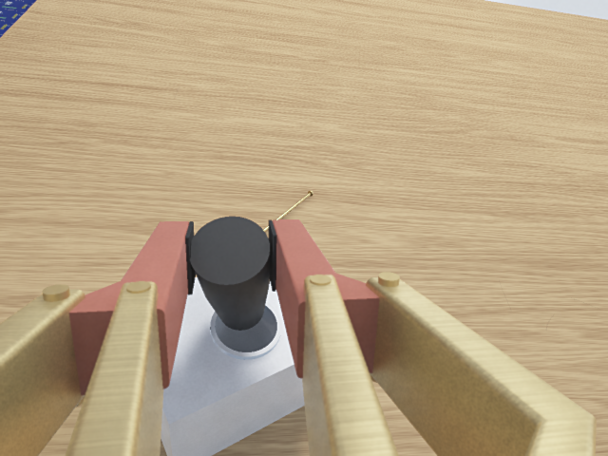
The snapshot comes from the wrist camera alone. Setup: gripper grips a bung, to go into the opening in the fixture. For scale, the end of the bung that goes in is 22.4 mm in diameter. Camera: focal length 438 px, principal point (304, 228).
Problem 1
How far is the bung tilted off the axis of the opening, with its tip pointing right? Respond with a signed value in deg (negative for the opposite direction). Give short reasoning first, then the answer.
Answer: Tip at (241, 308)
30 mm back along its center line: (234, 270)
If it were straight, that would be at (247, 255)
The difference has a component of 11.4 px left
At about 3.08 px/mm, that's 11.4 / 3.08 = 3.7 mm
Its top leans asin(3.7 / 30) = 7° that way, so its tip points right
Answer: 7

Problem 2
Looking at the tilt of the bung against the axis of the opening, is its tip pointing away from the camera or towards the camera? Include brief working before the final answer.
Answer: If it were straight, the bung would be seen about 36° from end-on
It's seen about 24° from end-on
Its top leans 36 - 24 = 12° towards the camera, so its tip points away from the camera
Answer: away

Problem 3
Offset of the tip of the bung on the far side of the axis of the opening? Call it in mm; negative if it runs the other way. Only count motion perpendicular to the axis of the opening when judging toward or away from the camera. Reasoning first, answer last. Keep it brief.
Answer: Tip at (241, 308), opening at (246, 324)
Gap along the axis ≈ 2.3 mm
Pushed straight in, it lands at (241, 312)
Its miss has a component of 11.7 px away from the camera
Scale that way ≈ 2.23 px/mm
Offset = 11.7 / 2.23 = 5.2 mm
Answer: 5.2

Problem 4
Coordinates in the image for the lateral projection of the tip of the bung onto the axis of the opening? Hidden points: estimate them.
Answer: (247, 321)
